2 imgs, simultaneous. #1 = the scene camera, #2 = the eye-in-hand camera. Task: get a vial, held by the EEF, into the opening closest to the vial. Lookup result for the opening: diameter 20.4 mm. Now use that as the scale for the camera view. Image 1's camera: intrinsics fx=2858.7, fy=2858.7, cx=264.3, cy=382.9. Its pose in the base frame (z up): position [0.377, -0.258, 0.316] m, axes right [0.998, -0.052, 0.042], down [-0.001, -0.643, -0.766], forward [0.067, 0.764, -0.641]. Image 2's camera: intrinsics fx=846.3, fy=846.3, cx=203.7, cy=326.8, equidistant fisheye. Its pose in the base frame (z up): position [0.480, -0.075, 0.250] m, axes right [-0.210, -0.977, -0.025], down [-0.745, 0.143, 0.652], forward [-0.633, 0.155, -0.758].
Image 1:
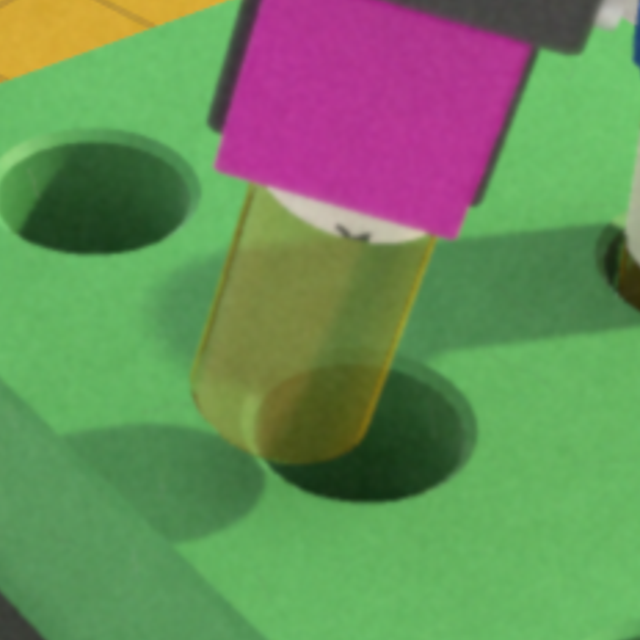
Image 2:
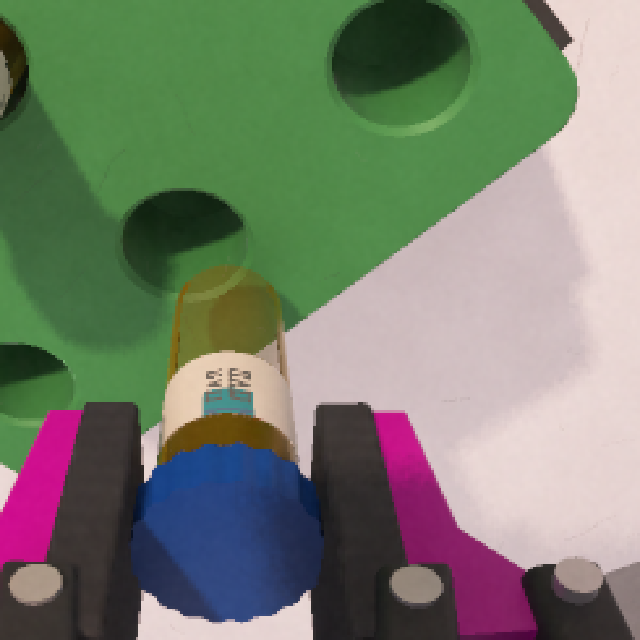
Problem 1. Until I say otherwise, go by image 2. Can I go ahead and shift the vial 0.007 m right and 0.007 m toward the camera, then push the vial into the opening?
Not yet. That move goes the wrong way. Tilt the vial's back end 12 degrees away from the camera, pivoting on its leading end. Move the vial 0.007 m left and 0.007 m toward the camera. Then push it straight in.
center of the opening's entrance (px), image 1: (359, 423)
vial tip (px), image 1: (276, 405)
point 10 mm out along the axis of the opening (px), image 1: (366, 342)
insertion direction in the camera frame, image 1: [-0.04, 0.77, 0.64]
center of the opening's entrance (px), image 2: (184, 247)
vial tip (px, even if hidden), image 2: (228, 310)
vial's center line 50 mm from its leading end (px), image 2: (227, 524)
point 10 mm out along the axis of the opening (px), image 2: (181, 286)
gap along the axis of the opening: 0.007 m
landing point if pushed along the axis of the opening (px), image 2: (228, 283)
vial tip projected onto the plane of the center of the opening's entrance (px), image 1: (273, 462)
